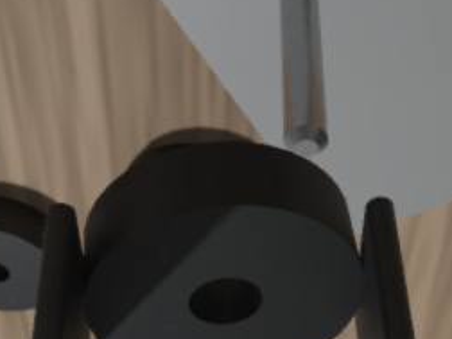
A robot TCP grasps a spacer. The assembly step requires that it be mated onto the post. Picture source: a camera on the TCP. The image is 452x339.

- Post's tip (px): (306, 148)
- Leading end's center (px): (217, 236)
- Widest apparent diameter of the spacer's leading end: 266 px
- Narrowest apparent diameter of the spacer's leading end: 176 px
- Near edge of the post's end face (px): (306, 139)
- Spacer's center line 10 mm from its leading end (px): (225, 295)
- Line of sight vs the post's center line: 44 degrees
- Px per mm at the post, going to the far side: 4.7
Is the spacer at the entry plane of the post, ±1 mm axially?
No
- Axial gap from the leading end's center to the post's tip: 24.7 mm
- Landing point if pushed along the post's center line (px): (220, 109)
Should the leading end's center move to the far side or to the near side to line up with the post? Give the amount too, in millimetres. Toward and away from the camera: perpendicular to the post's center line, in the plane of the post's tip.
Far side, 8.2 mm
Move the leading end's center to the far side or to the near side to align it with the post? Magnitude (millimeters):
Far side, 8.2 mm
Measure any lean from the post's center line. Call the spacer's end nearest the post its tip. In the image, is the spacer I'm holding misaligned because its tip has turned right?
No
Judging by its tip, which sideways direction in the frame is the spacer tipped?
Left
